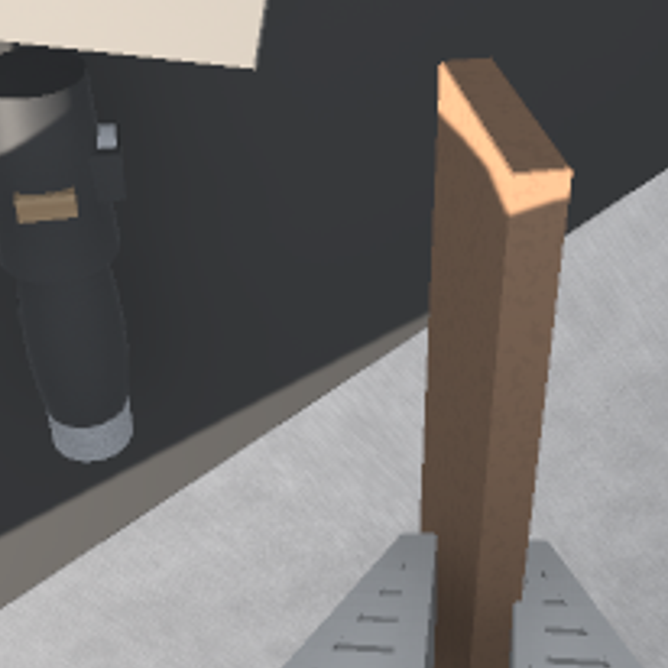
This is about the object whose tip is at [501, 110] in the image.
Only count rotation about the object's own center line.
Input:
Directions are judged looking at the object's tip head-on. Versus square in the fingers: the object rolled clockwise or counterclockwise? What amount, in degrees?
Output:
Counterclockwise, 17.2 degrees
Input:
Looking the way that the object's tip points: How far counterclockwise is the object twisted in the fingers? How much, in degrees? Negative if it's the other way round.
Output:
-17.2
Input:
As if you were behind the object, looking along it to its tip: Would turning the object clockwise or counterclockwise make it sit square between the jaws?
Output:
Counterclockwise
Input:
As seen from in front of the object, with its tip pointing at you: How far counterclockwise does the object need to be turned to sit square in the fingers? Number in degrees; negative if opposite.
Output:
-17.2
